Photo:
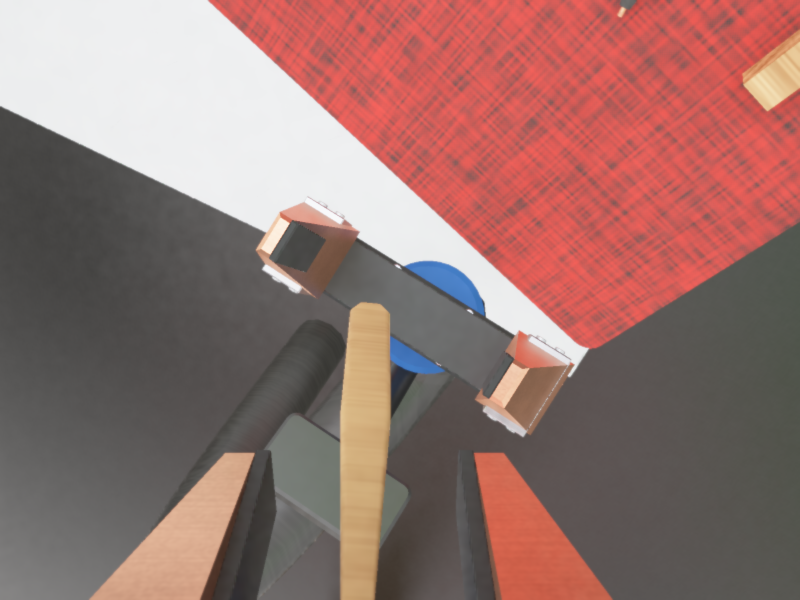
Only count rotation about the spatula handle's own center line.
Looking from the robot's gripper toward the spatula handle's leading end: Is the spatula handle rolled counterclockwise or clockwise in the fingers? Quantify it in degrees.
Clockwise, 6.9 deg
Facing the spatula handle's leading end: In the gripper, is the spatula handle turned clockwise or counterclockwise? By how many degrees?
Counterclockwise, 6.9 deg
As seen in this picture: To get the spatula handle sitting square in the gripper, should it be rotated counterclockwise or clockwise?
Counterclockwise
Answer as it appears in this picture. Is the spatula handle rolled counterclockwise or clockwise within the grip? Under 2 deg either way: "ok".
Clockwise
